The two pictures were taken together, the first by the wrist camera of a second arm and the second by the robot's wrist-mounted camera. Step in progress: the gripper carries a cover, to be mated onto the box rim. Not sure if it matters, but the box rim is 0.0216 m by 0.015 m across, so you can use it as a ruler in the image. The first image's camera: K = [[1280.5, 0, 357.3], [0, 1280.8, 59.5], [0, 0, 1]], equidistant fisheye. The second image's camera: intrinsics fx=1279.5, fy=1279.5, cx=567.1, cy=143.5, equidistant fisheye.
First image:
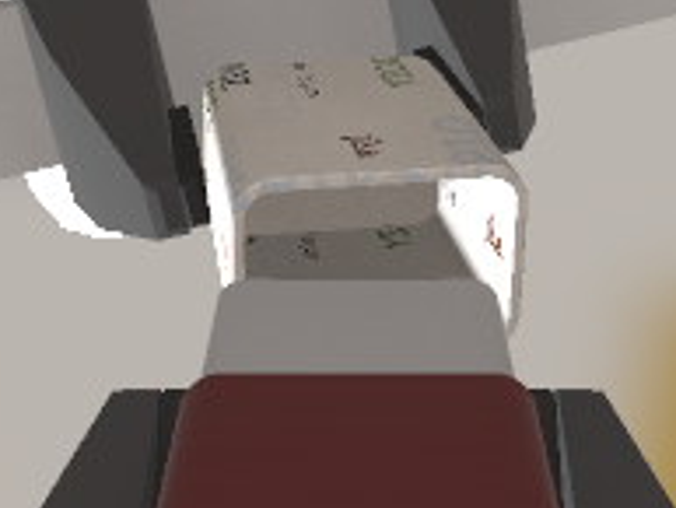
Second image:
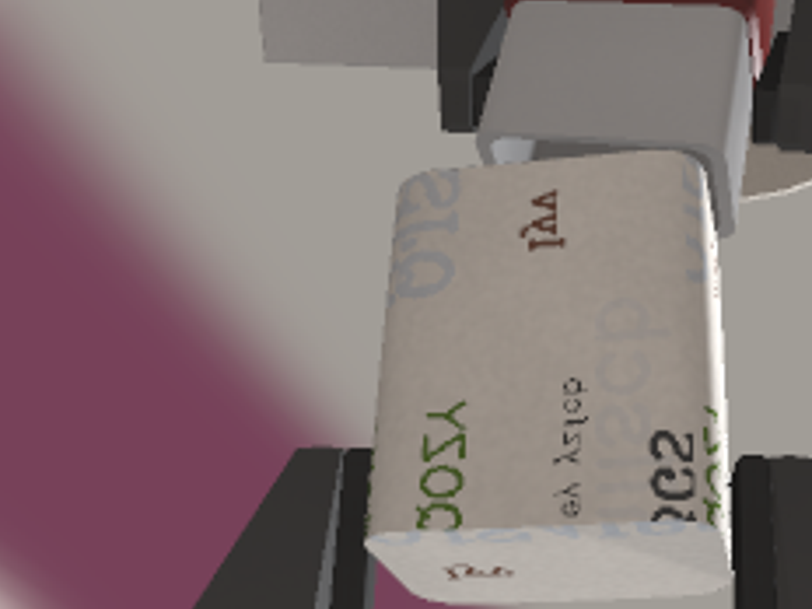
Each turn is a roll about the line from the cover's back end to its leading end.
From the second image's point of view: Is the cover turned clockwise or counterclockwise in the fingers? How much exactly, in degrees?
11.4° counterclockwise
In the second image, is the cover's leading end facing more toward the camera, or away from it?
away
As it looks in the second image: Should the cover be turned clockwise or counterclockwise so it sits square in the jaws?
clockwise
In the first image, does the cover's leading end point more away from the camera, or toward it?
toward
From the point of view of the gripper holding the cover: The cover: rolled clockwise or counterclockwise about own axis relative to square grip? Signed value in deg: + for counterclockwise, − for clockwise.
11.4
